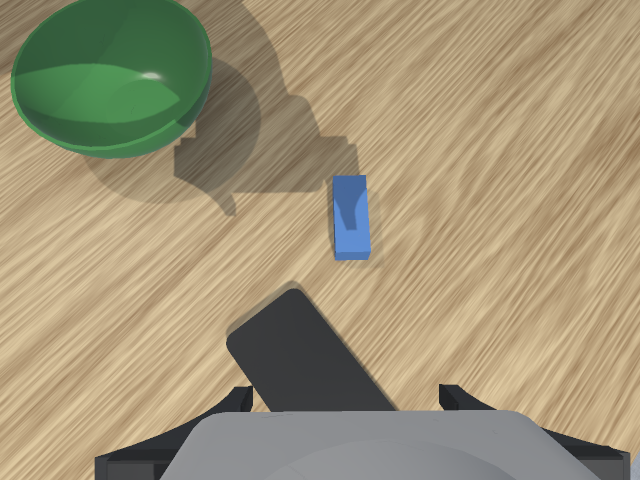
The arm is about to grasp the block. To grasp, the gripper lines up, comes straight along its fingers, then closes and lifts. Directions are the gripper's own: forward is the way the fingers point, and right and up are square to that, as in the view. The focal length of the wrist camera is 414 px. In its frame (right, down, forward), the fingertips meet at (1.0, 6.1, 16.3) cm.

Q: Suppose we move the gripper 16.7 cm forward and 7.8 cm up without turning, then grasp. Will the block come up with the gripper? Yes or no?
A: Yes

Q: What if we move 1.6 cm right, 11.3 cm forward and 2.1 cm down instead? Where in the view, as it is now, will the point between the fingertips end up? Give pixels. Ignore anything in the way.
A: (359, 360)
